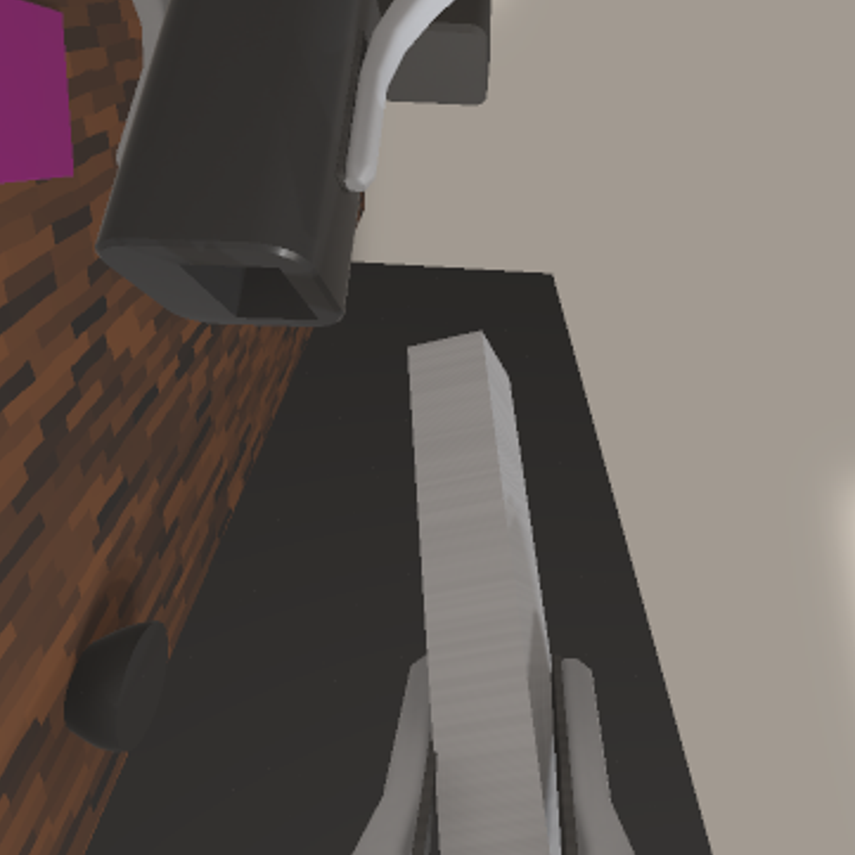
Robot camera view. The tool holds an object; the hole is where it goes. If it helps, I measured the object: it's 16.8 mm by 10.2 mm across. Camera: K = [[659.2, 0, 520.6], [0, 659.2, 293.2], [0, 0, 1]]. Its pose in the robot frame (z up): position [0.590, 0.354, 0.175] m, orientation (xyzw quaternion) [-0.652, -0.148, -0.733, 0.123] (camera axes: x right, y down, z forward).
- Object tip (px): (461, 363)
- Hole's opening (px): (255, 295)
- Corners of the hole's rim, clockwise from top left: (177, 264), (279, 267), (319, 320), (236, 317)
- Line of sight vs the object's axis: 65 degrees
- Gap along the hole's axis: 6.3 mm
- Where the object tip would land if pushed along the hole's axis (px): (464, 321)

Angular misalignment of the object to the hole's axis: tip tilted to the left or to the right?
Left

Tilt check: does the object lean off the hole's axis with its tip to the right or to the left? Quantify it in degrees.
7 degrees left

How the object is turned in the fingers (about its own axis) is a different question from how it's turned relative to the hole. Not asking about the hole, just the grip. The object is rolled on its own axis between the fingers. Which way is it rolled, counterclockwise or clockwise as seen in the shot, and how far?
Counterclockwise, 13°

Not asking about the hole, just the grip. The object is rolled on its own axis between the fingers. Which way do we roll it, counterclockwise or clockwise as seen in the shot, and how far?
Clockwise, 13°

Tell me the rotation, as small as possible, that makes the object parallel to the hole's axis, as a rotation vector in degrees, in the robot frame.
[9, 0, 10]

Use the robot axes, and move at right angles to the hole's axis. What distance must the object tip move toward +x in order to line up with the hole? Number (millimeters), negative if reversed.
-5.2

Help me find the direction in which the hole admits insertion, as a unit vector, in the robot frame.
[0.00, 1.00, 0.01]

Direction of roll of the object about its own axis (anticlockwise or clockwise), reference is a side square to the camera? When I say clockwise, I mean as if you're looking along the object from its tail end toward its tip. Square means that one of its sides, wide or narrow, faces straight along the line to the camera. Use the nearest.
Anticlockwise

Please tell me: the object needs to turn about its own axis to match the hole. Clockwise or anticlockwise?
Clockwise

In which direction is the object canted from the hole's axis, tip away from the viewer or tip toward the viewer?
Away

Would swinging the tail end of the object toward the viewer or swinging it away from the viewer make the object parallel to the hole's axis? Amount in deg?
11 degrees away
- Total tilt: 13 degrees
